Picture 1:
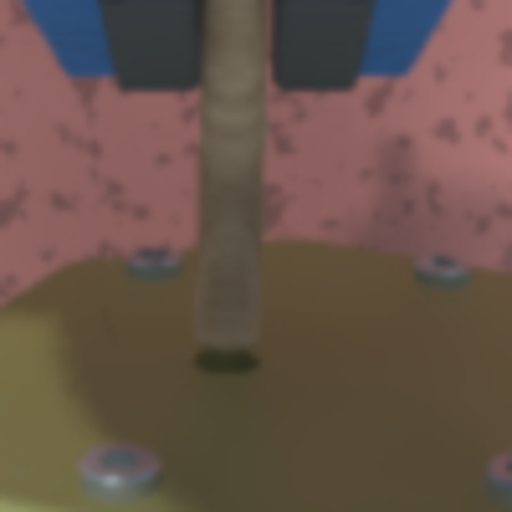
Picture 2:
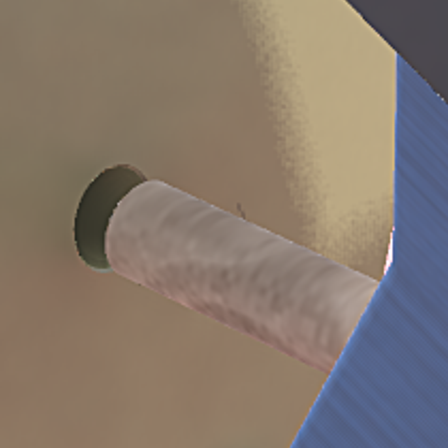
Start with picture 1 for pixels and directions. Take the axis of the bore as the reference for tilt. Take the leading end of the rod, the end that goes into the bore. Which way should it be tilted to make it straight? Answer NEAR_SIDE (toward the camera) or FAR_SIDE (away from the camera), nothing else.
FAR_SIDE

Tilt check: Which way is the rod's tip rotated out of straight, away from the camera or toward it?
The tip is rotated 7° toward the camera.
